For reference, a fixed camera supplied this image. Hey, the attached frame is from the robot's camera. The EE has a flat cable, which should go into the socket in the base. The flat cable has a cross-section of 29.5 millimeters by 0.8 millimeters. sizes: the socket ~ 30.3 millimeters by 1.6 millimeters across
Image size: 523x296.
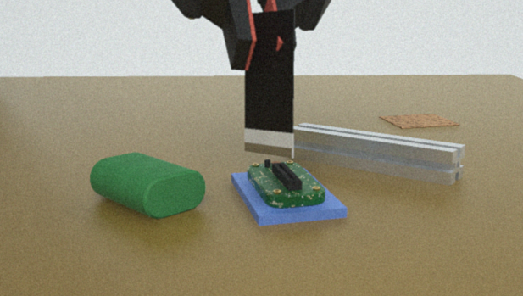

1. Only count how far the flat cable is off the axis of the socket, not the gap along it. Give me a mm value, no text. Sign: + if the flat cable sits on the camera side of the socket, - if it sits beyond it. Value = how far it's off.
57.8
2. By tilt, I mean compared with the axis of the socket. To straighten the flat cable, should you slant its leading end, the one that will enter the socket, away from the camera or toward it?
away
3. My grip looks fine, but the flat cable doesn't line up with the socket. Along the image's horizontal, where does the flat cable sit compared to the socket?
To the left of it.
